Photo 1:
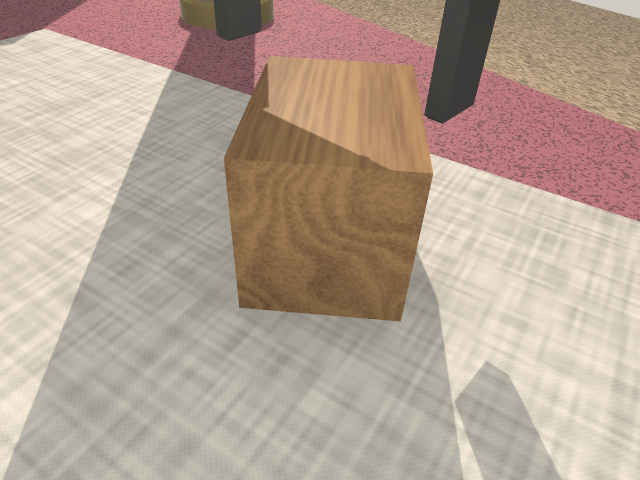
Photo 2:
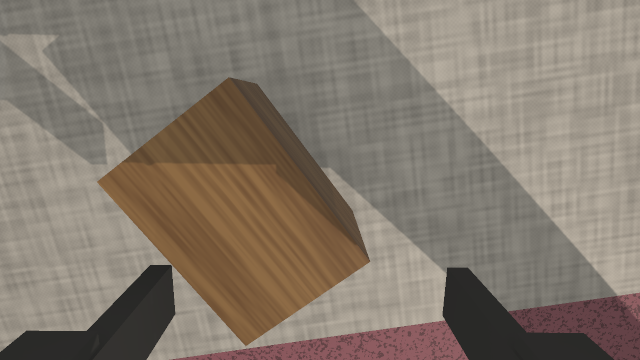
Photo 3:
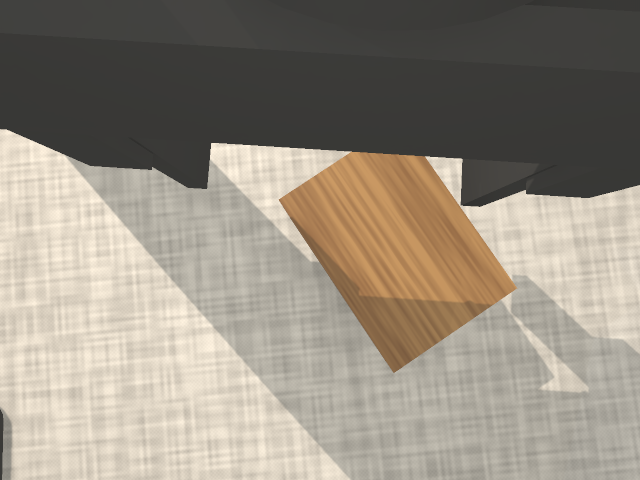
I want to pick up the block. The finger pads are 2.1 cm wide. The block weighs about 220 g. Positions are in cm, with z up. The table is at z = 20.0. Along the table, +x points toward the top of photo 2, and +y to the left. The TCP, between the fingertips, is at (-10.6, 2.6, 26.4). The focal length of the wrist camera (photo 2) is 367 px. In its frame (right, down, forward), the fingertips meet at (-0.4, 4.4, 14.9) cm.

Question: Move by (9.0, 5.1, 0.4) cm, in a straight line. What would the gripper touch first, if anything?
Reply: The block

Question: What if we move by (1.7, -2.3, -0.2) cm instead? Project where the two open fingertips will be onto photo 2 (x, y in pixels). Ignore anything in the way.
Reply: (232, 246) and (502, 248)

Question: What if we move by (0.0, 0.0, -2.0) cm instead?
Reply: (190, 265) and (428, 267)

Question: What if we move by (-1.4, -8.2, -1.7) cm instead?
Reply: (370, 295) and (603, 297)

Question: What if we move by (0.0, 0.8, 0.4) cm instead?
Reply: (149, 294) and (427, 295)

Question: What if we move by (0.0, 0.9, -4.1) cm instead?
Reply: (185, 247) and (398, 249)

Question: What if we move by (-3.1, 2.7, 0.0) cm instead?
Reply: (115, 356) and (374, 357)

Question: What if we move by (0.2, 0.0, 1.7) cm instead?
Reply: (157, 307) and (460, 309)
